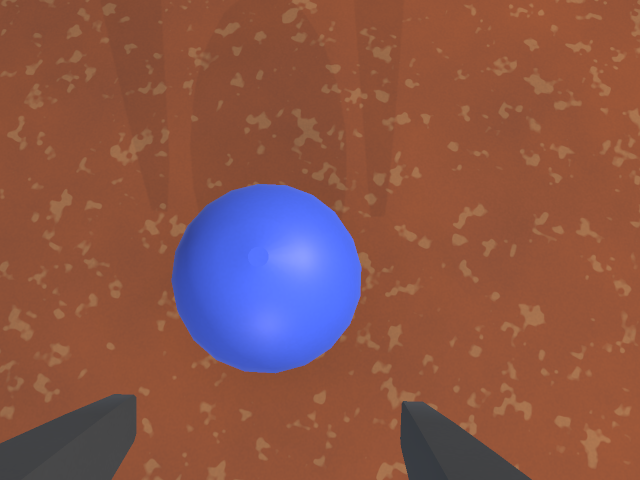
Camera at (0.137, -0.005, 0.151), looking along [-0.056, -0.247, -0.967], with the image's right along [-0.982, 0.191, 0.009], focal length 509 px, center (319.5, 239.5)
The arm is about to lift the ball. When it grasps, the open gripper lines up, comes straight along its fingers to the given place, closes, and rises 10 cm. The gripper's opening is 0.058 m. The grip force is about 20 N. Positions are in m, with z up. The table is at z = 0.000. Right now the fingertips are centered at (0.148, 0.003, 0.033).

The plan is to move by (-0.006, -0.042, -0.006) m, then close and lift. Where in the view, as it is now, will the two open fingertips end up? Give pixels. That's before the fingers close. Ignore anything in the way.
(150, 237) and (381, 242)

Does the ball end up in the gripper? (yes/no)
yes
